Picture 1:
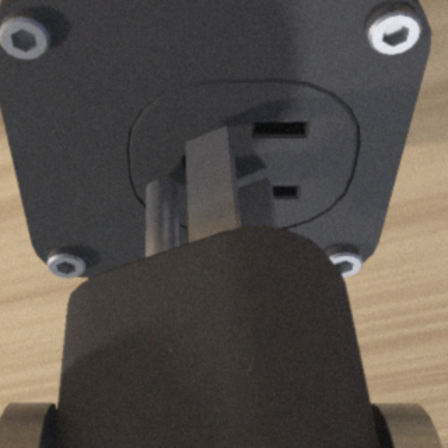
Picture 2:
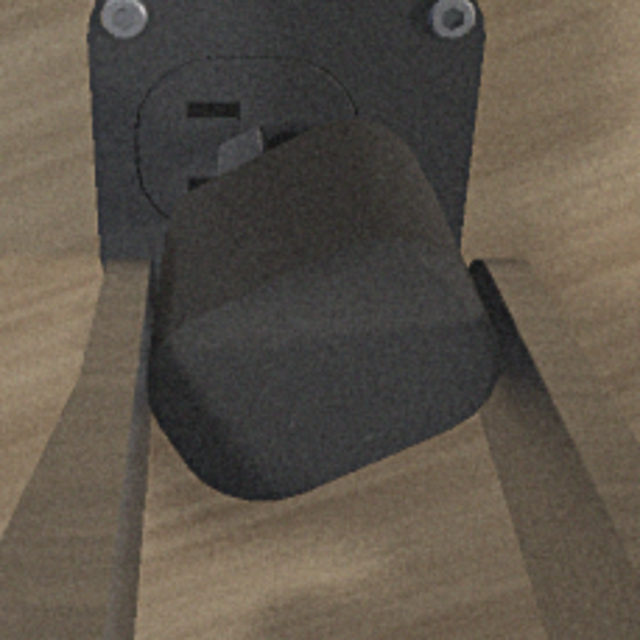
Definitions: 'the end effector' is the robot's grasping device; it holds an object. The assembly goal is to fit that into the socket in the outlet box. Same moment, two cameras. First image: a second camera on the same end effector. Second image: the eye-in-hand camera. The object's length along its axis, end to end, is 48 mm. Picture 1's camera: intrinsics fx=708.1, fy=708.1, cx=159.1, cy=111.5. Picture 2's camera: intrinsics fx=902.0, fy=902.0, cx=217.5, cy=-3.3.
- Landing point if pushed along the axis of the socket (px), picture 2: (290, 150)
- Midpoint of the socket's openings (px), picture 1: (241, 162)
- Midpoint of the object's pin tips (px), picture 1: (197, 173)
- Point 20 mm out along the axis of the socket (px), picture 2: (251, 231)
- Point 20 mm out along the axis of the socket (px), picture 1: (253, 276)
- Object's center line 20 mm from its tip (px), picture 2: (301, 229)
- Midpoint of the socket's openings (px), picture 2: (247, 149)
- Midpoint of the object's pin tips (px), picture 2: (291, 158)

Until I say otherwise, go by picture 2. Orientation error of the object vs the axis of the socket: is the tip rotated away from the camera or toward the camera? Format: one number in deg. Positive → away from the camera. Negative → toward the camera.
6
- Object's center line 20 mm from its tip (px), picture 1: (204, 298)
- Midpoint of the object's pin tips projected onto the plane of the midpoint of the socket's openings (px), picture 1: (197, 162)
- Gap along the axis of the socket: 2 mm

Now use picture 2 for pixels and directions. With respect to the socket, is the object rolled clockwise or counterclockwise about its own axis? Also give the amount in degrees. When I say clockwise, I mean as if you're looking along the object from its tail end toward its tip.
Counterclockwise, 29°

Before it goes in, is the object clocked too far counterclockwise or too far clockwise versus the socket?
counterclockwise

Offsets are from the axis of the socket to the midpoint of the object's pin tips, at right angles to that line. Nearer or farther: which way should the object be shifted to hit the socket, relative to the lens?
Nearer
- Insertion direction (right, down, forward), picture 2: [0.00, -0.37, 0.93]

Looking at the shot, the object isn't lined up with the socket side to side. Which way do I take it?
Left

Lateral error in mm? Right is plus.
6 mm
